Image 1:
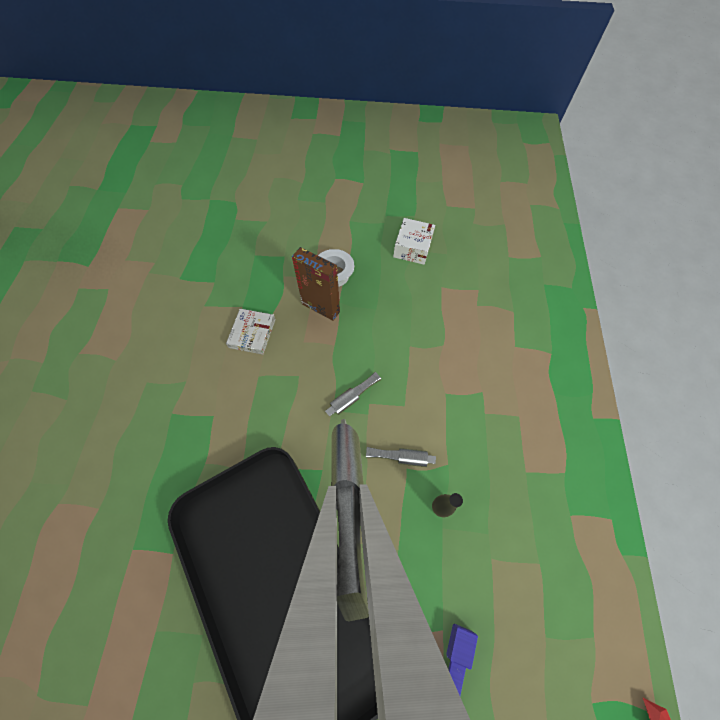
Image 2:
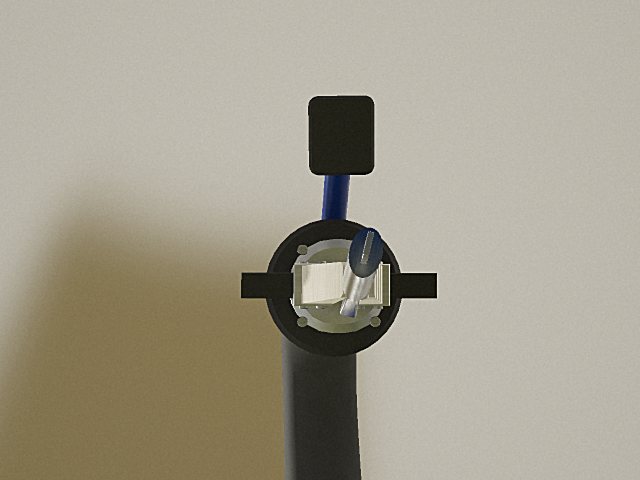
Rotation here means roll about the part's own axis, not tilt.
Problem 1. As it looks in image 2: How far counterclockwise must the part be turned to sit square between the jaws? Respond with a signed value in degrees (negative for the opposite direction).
14
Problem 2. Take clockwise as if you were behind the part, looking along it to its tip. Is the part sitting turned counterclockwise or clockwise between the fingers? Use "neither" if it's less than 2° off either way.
Counterclockwise
